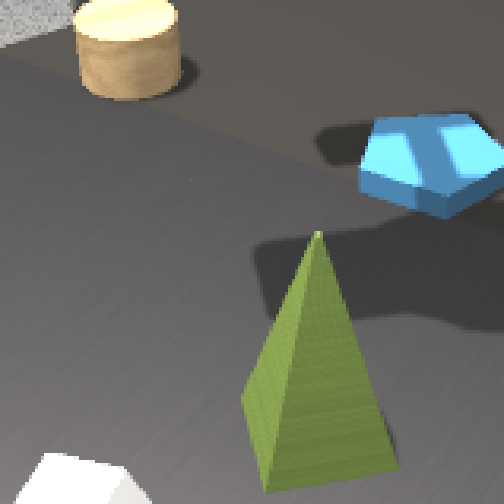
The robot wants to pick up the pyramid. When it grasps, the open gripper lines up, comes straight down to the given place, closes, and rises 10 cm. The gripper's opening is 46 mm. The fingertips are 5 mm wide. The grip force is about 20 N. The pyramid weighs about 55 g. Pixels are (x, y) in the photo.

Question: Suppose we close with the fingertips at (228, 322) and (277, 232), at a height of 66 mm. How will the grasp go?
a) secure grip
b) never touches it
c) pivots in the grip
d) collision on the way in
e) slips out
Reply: b
